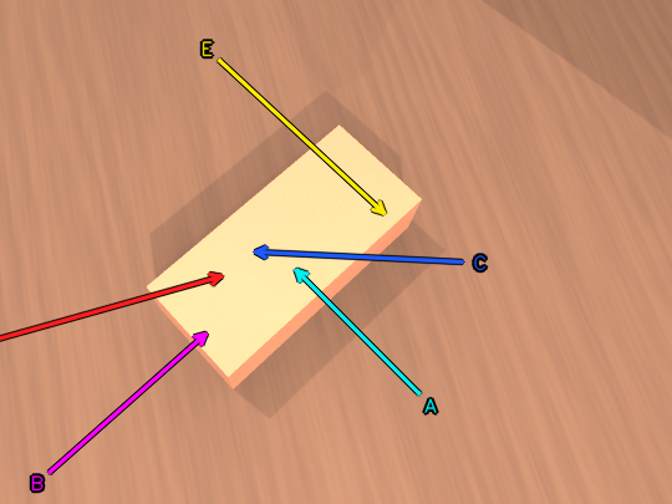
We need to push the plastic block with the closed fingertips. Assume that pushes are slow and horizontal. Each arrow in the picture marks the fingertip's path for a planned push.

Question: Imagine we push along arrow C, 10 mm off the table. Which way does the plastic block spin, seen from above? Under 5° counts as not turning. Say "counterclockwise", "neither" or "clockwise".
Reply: counterclockwise
